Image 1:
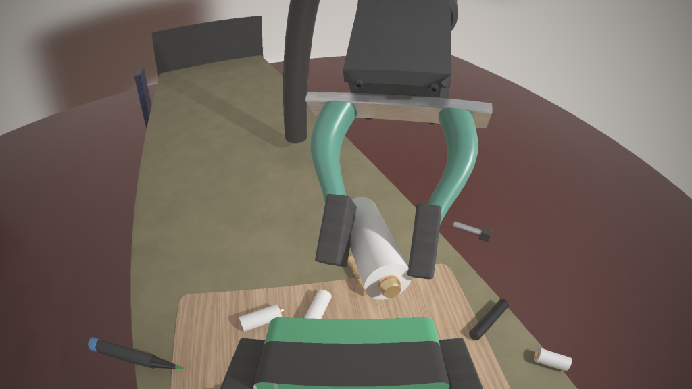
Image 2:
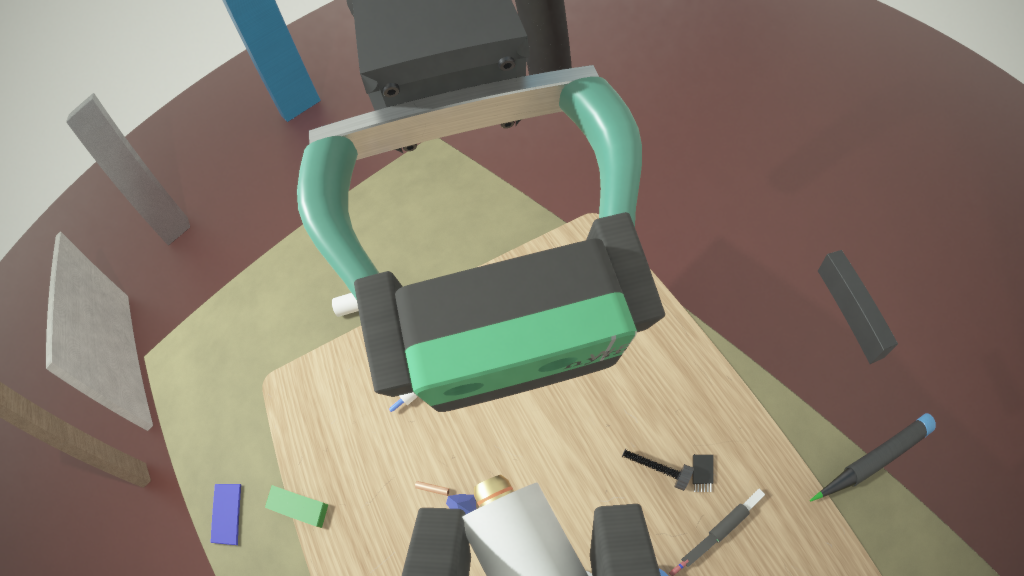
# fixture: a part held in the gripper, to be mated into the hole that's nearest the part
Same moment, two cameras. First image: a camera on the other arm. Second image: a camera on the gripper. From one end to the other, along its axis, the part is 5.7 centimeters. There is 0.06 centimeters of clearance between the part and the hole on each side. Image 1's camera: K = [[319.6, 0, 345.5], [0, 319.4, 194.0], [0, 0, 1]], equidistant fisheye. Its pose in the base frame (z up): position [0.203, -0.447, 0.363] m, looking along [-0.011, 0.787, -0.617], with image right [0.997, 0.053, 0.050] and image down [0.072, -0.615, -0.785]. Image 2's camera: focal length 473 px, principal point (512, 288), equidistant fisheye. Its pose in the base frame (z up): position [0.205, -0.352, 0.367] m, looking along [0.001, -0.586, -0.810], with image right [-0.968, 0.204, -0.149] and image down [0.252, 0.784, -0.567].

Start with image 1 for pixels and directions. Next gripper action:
Tilt the part's tail end 11° right and 7° away from the camera, pivoting on its leading end. Then guide it straight in.
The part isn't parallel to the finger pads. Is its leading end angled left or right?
Right
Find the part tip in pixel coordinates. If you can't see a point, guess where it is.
(392, 292)
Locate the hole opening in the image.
(399, 336)
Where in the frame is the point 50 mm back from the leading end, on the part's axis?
(362, 220)
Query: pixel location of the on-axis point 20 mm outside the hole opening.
(393, 296)
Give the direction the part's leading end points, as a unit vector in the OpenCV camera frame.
[0.19, 0.48, -0.85]
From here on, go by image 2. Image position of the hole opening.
(463, 389)
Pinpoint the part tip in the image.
(487, 481)
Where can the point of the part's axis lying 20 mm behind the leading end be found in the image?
(528, 559)
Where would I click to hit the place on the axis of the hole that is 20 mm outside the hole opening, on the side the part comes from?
(484, 472)
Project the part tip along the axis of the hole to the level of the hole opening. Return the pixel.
(464, 389)
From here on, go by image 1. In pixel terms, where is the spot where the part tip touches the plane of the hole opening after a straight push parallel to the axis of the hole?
(398, 336)
